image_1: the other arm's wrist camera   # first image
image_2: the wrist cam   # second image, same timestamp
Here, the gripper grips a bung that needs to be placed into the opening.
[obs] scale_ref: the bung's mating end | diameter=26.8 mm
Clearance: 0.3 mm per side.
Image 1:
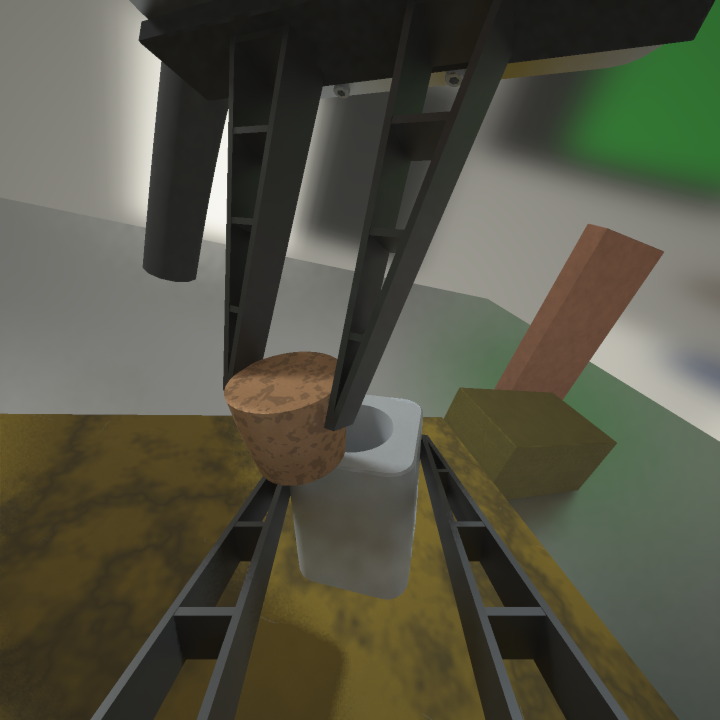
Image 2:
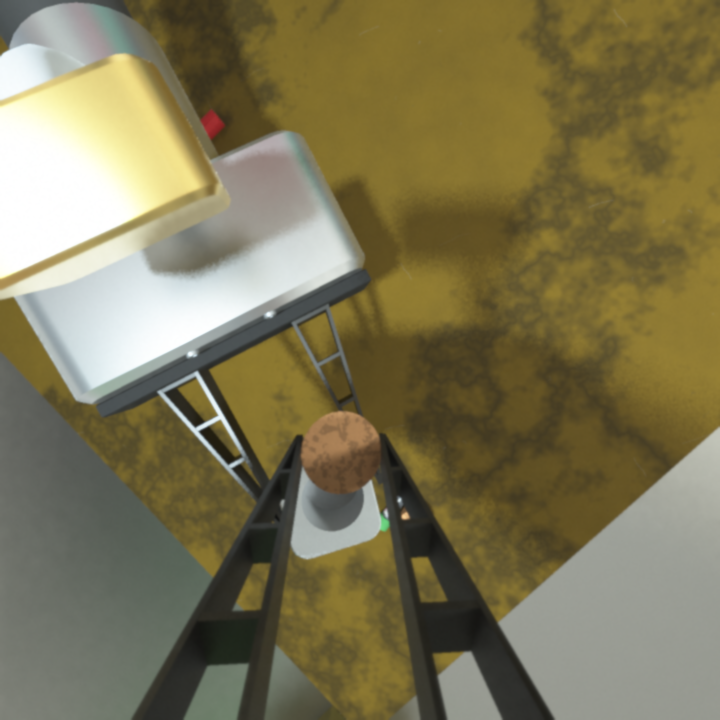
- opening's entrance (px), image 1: (352, 425)
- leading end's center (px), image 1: (302, 450)
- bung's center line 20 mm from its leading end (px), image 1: (288, 387)
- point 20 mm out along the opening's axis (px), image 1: (351, 372)
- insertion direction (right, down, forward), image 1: [0.01, 0.92, 0.40]
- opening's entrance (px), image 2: (332, 499)
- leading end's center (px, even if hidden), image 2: (336, 444)
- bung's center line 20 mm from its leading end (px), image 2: (341, 451)
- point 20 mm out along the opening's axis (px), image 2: (334, 519)
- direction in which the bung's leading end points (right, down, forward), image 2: [-0.15, 0.13, 0.98]
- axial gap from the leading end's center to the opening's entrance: 7.3 mm
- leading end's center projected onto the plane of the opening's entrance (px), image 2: (335, 440)
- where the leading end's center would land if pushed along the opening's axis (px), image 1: (304, 472)
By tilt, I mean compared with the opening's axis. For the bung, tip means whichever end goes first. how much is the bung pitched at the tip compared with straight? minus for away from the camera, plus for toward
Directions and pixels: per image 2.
-5°
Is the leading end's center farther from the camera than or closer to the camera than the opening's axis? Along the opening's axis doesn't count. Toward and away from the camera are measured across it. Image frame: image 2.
closer
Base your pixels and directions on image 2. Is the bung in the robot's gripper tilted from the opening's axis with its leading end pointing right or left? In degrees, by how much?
left, 3°
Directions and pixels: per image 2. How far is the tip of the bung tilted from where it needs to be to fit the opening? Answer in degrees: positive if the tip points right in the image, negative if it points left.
-3°
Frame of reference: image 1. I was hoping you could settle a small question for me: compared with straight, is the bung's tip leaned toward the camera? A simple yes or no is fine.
No
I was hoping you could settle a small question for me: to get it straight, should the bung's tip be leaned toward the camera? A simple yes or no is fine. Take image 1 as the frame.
Yes
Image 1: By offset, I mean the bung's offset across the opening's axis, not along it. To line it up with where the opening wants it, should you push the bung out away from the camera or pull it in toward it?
Push out
